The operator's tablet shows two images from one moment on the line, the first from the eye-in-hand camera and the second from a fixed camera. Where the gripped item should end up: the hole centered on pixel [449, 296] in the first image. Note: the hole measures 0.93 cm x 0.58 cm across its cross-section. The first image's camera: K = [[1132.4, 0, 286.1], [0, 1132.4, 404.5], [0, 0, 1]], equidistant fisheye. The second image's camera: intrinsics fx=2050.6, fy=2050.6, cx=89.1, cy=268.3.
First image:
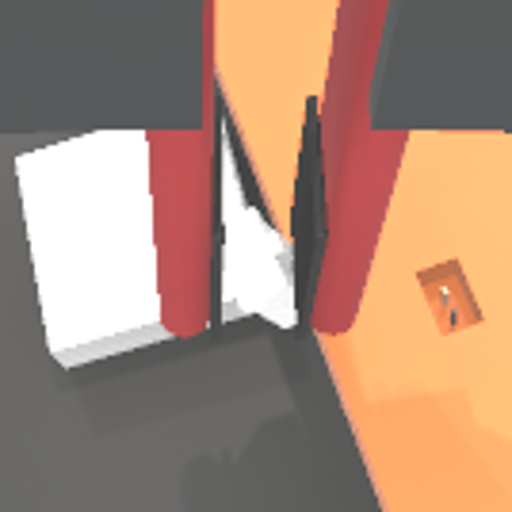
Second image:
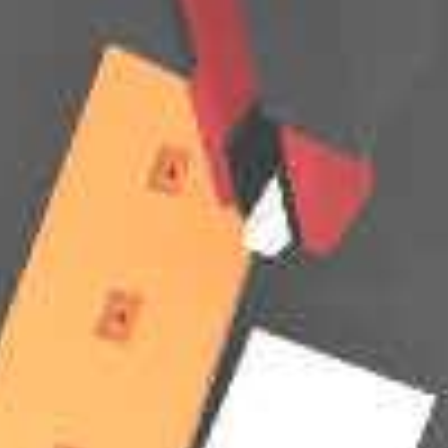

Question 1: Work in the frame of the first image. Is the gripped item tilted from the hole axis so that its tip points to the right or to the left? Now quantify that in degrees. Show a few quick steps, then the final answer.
Tip at (291, 288)
10 mm back along its center line: (261, 268)
If it were straight, that would be at (282, 256)
The difference has a component of 21.6 px to the left
At about 8.56 px/mm, that's 21.6 / 8.56 = 2.5 mm
Its rear end leans asin(2.5 / 10) = 14° that way, so its tip points to the right
Answer: 14° right
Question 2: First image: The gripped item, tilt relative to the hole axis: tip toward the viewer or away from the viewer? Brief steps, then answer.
Tip at (291, 288)
10 mm back along its center line: (261, 268)
If it were straight, that would be at (282, 256)
The difference has a component of 7.2 px toward the viewer
At about 7.85 px/mm, that's 7.2 / 7.85 = 0.9 mm
Its rear end leans asin(0.9 / 10) = 5° that way, so its tip points away from the viewer
Answer: away
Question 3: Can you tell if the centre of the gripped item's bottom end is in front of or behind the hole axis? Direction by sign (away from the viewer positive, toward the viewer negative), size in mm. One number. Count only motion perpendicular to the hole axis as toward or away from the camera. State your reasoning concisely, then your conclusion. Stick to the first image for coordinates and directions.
The first image: tip at (291, 288), hole at (449, 296)
The second image: tip at (263, 228), hole at (170, 169)
Let g be the gap along the axis, d the offset away from the first image's camera, and s the offset to the right in the first image
s ≈ -19.5 mm
In the first image it looks 0.0 mm out along the axis: 0.36 g + 0.92 d + 0.17 s = 0.0
In the second image it looks -7.9 mm out along the axis: 0.47 g - 0.8 d + 0.37 s = -7.9
Solving: g = 2.8 mm, d = 2.5 mm
Answer: 2.5
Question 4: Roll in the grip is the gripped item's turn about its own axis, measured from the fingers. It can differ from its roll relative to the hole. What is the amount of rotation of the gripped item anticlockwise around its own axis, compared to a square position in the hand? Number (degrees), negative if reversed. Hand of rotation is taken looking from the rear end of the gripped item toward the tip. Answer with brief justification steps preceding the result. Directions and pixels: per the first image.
Across its tip, its midline runs from (273, 299) to (310, 278)
Square in the fingers, that would run from (271, 291) to (312, 285)
So it's rolled about 22° anticlockwise
Answer: 22
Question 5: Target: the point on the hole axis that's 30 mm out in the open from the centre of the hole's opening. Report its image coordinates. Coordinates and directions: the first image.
(454, 189)
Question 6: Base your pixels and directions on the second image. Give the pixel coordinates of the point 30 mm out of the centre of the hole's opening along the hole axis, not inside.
(180, 81)
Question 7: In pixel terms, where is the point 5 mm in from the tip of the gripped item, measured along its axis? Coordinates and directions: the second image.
(274, 216)
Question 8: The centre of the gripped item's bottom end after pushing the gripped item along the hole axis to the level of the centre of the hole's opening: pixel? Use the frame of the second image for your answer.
(262, 235)
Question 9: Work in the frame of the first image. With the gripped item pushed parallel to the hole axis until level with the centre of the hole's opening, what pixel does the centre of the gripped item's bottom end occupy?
(294, 297)
